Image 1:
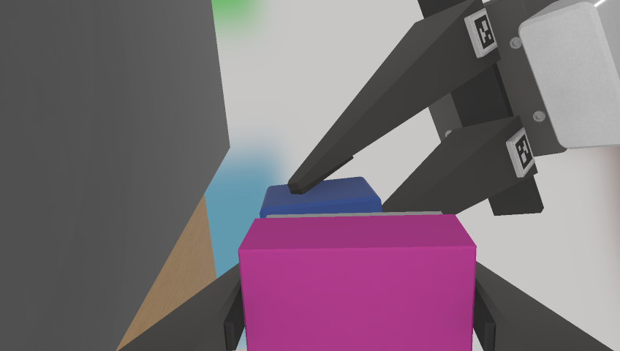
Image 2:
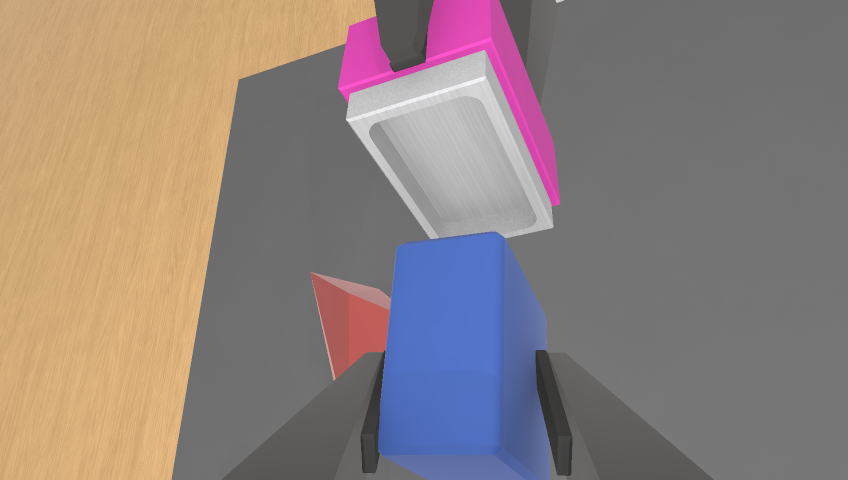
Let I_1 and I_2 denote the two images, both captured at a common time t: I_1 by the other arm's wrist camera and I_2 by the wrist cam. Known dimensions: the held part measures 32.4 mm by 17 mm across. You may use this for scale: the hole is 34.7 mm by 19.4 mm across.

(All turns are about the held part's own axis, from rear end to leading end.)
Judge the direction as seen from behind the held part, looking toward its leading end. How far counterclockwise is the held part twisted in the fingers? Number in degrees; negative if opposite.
18
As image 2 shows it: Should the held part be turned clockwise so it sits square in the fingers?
yes
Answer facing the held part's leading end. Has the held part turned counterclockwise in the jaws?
no
